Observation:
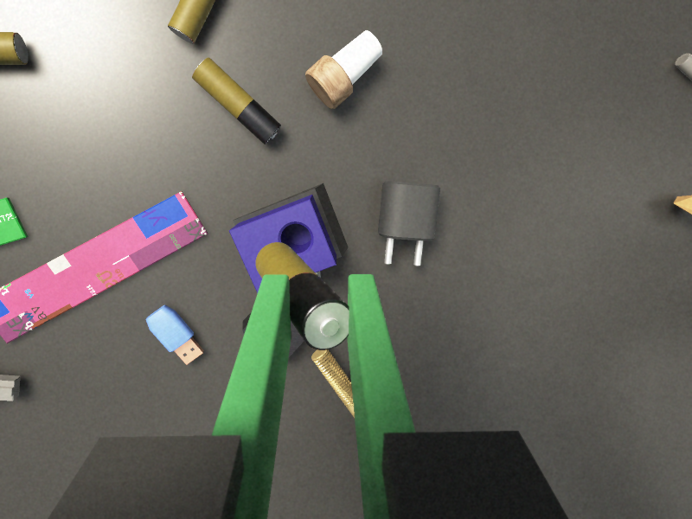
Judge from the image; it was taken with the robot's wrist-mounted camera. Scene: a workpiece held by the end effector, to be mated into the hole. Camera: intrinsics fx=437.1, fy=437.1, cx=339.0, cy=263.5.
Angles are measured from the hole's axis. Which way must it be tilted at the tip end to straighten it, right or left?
right
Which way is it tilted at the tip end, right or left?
left
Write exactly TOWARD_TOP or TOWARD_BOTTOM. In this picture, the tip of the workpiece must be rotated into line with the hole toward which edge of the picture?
TOWARD_BOTTOM
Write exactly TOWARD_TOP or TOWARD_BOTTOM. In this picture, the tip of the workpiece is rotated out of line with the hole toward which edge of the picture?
TOWARD_TOP
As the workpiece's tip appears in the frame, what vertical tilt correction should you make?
Tip tilted down
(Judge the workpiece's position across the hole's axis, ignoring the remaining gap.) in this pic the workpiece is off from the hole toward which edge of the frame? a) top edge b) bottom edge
a
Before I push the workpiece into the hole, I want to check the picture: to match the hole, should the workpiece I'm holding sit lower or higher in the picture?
lower
